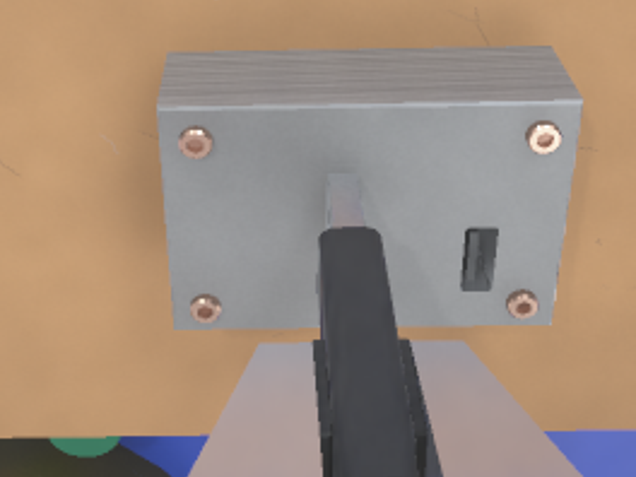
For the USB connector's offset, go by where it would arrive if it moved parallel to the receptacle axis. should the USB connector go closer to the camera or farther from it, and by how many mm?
farther from the camera, 16.3 mm

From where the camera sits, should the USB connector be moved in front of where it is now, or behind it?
behind

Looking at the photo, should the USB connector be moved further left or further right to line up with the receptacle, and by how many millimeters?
Further right, 18.7 mm

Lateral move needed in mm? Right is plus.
18.7 mm

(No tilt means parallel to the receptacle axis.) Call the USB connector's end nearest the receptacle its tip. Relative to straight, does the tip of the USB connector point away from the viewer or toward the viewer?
toward
